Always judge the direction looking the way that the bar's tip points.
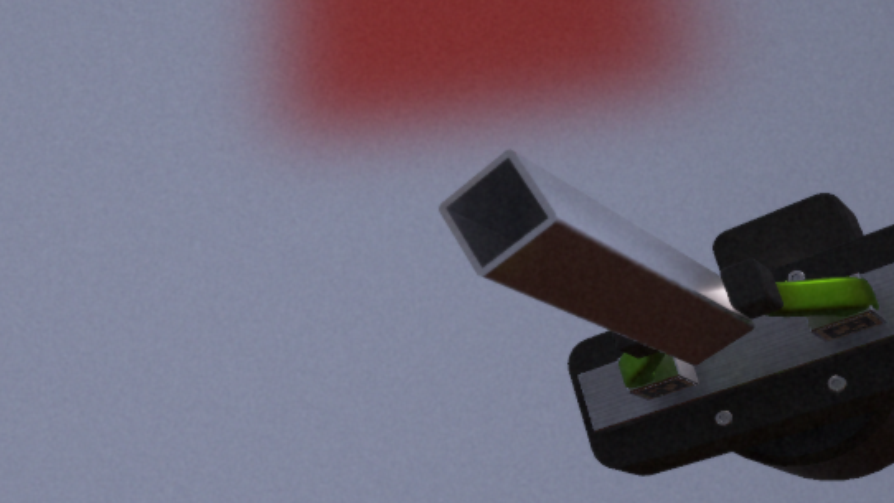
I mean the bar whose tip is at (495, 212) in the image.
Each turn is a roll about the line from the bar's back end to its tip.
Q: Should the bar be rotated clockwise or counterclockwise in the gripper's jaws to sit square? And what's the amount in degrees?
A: 15° counterclockwise
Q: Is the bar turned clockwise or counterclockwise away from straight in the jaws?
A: clockwise
